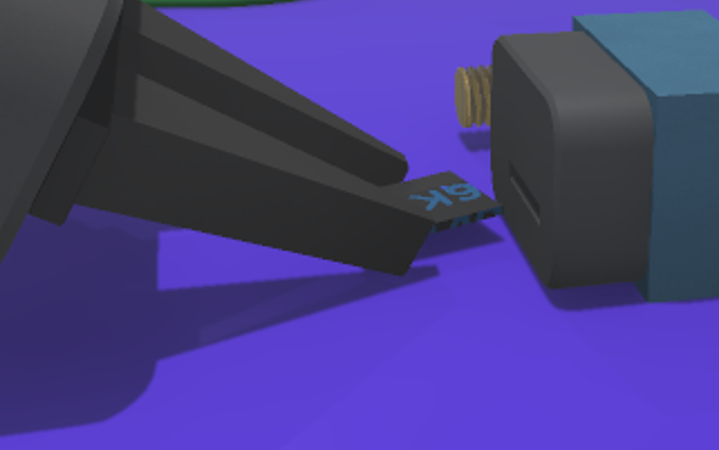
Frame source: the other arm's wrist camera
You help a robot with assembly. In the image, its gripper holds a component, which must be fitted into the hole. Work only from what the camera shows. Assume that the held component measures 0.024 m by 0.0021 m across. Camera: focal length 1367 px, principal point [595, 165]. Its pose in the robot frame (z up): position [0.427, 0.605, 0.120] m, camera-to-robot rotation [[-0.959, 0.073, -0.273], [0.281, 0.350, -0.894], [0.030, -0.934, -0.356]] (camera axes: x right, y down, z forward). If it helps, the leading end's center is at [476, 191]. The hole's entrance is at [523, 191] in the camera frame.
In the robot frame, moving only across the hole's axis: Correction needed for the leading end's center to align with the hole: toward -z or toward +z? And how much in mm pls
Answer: +z, 8.2 mm
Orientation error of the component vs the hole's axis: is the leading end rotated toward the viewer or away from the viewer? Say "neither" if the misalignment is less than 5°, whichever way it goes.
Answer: away
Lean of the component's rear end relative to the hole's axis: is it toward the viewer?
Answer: yes
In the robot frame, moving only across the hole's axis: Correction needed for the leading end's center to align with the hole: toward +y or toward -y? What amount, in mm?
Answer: +y, 21.4 mm
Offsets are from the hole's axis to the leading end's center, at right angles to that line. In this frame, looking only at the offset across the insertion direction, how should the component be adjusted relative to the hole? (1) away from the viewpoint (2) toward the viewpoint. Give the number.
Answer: 2
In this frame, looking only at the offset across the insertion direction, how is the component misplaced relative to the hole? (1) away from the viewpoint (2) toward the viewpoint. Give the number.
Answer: 1
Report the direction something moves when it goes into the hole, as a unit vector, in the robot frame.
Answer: [-1.00, 0.00, 0.00]
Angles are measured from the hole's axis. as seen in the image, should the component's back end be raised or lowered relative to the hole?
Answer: it should be raised.
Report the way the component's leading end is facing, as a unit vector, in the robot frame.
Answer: [-0.96, -0.28, 0.05]
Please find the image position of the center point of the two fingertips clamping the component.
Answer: [407, 214]
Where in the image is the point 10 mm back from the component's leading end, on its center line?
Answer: [435, 202]
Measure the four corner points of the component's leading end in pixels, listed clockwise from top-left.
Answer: [450, 170], [502, 205], [503, 214], [451, 178]
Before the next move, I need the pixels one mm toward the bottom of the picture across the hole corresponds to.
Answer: 4.9
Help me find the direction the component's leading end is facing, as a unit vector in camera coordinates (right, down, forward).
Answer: [0.84, -0.22, 0.50]
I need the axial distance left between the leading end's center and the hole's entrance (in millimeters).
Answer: 5.4 mm
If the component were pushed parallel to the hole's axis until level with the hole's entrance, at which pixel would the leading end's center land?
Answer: [500, 189]
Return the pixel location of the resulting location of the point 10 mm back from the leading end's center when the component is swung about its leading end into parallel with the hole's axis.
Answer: [430, 195]
